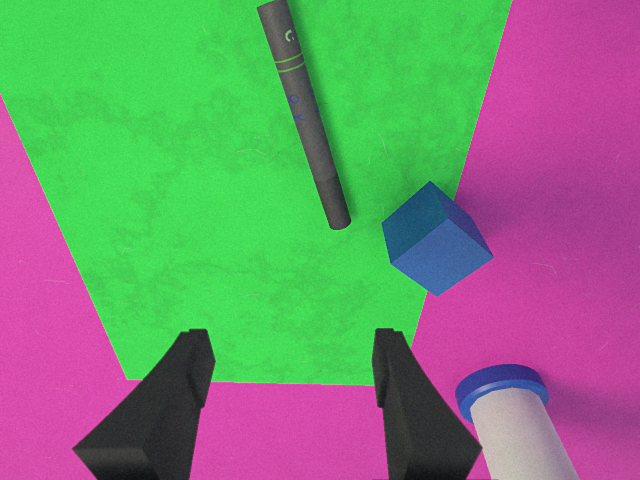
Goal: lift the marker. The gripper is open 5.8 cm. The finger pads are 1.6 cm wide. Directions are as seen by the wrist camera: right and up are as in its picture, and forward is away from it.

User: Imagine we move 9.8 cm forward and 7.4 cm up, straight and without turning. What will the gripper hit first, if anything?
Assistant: Nothing

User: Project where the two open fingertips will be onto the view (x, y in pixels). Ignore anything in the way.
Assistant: (256, 180) and (350, 180)

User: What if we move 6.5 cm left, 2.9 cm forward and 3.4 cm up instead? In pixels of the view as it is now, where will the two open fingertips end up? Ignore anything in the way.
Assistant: (80, 248) and (213, 247)

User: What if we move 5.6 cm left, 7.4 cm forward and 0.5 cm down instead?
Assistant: (147, 317) and (253, 317)
